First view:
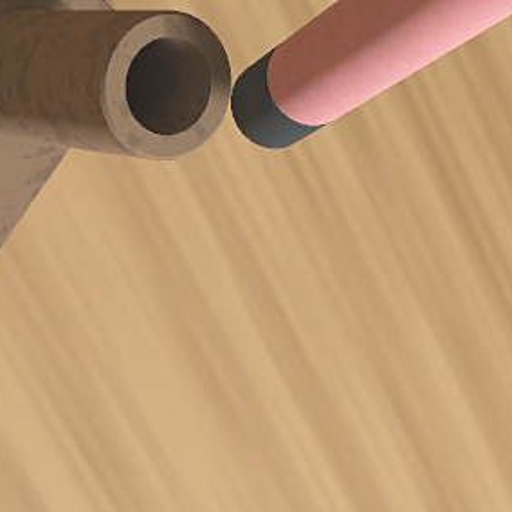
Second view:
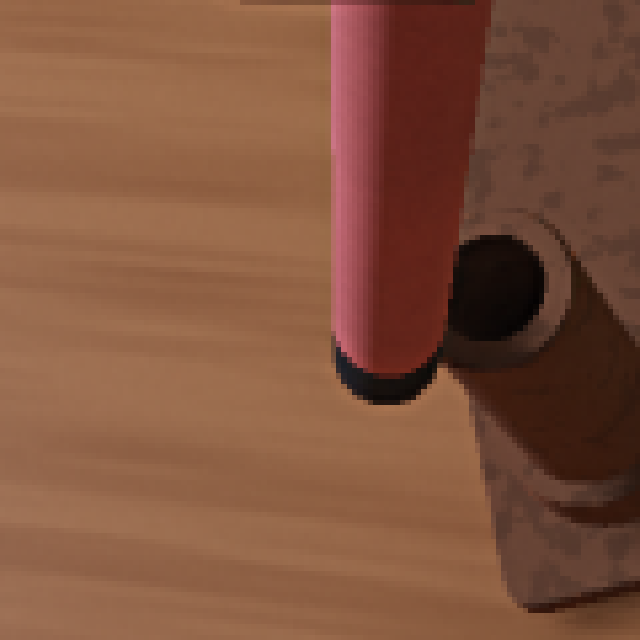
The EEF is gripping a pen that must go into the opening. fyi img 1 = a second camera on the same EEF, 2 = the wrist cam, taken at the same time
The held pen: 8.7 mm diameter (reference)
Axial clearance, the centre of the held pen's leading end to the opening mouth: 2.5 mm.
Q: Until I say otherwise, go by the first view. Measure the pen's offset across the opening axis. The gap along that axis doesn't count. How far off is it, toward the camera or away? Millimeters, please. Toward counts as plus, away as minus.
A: -10 mm
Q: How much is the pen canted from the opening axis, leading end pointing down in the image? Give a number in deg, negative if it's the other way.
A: 15
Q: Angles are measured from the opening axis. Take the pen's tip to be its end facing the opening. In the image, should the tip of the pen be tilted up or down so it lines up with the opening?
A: up
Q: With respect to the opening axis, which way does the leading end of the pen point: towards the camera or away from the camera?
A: away
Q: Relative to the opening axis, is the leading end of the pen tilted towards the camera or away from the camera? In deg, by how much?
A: away, 11 degrees
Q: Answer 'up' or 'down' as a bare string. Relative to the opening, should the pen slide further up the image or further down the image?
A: up
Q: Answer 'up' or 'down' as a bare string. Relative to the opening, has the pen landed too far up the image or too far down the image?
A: down
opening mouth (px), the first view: (168, 86)
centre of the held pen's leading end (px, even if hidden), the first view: (269, 107)
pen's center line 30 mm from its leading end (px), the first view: (396, 22)
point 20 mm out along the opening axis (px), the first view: (273, 94)
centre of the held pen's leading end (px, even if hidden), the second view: (386, 356)
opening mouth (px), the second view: (490, 287)
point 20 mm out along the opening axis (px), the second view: (422, 201)
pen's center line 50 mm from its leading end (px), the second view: (400, 161)
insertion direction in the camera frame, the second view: [0.27, 0.42, 0.86]
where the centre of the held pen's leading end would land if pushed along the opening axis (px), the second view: (395, 365)
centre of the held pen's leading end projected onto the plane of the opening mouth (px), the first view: (256, 106)
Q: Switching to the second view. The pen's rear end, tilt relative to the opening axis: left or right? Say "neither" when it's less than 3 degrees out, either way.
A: right
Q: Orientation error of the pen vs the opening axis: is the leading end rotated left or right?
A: left
